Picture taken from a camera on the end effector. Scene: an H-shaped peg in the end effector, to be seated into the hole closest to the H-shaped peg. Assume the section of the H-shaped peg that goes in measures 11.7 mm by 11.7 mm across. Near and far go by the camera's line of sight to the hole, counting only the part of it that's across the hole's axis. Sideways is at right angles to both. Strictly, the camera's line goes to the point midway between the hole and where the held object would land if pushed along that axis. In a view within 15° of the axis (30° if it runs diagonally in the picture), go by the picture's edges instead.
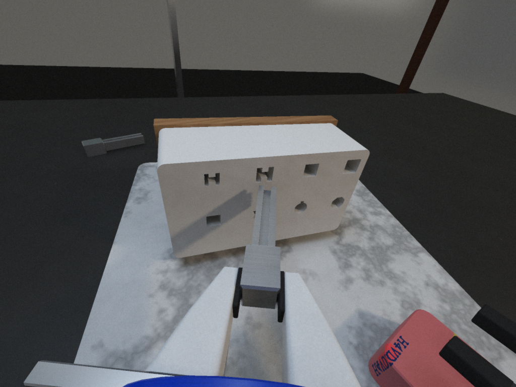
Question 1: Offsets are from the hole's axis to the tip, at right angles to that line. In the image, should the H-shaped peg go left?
No
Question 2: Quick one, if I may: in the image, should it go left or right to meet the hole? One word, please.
right
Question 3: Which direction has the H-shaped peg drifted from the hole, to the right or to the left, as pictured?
It has drifted to the left.
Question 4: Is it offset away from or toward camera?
Away
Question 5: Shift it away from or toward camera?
Toward
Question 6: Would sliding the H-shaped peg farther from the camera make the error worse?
Yes
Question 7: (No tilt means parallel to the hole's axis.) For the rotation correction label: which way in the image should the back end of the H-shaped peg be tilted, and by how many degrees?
Right, 19°
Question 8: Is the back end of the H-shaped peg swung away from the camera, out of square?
No
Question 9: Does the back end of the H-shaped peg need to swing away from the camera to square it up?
Yes
